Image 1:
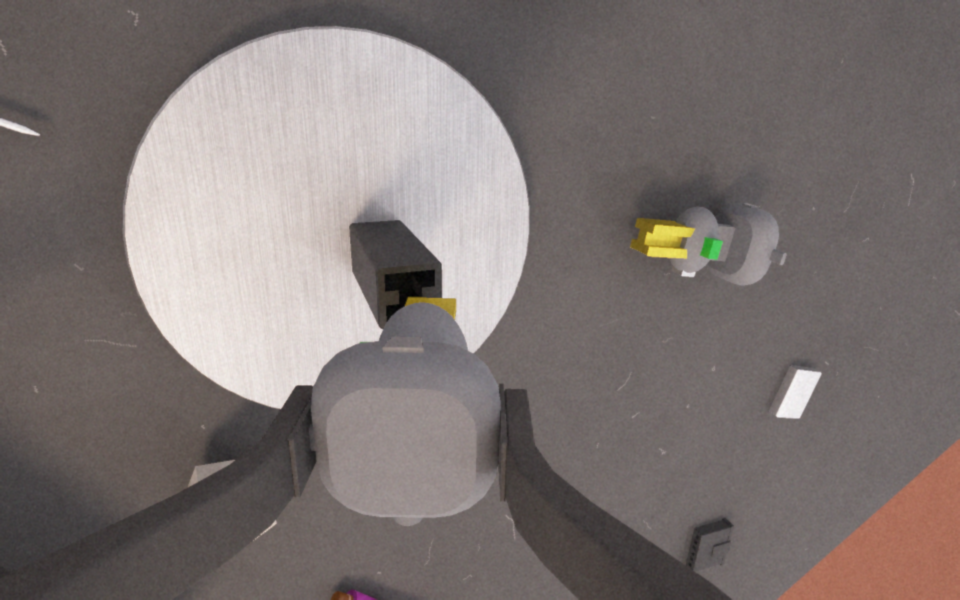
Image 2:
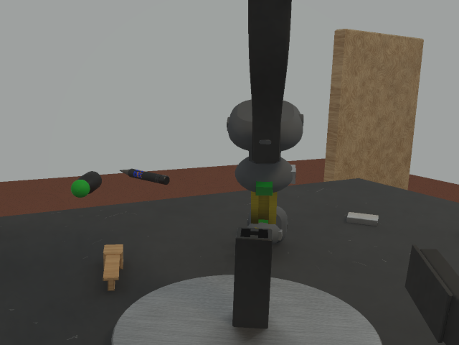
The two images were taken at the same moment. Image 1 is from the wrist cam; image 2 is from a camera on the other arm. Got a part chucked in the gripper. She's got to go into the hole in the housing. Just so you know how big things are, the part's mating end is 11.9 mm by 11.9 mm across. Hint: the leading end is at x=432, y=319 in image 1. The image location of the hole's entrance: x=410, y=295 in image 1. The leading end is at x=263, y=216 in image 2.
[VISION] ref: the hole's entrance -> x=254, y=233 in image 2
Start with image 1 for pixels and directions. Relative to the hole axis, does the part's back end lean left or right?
Left
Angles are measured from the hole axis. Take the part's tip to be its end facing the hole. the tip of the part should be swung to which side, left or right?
left
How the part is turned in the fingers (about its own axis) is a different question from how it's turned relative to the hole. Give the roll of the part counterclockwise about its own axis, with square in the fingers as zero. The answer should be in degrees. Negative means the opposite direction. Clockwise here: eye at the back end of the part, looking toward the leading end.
0
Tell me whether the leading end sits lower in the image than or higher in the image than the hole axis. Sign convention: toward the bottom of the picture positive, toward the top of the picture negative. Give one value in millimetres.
4.1
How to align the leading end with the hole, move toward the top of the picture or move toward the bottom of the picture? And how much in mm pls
Up, 4.1 mm
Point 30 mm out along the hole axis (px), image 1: x=445, y=346
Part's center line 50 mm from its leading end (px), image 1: x=407, y=433
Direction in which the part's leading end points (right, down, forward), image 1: [0.01, -0.35, 0.94]
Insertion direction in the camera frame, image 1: [-0.35, -0.36, 0.86]
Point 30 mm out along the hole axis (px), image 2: x=257, y=171
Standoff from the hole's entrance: 7.3 mm
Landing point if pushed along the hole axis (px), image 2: x=262, y=231
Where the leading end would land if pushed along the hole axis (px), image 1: x=425, y=308
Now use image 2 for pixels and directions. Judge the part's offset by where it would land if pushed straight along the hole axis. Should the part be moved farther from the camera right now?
No
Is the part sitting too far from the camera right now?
Yes
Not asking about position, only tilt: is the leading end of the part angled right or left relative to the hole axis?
Right
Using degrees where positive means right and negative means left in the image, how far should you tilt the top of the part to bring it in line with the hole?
2°
